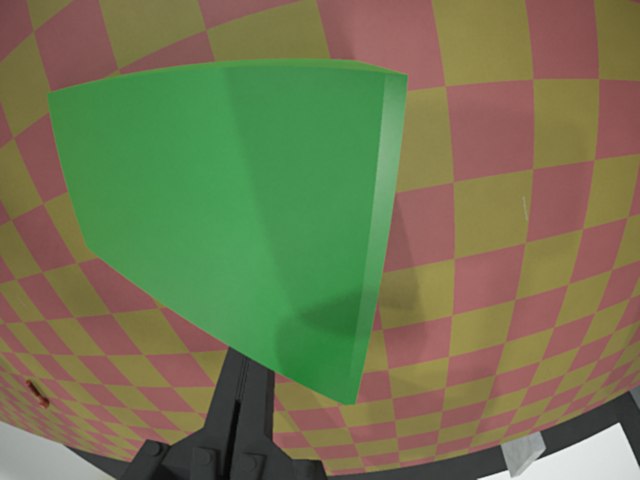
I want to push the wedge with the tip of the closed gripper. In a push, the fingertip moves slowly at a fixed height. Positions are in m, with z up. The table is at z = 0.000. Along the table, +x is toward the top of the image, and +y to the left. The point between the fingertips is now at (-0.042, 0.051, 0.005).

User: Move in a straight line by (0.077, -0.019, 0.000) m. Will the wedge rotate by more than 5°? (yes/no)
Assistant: yes
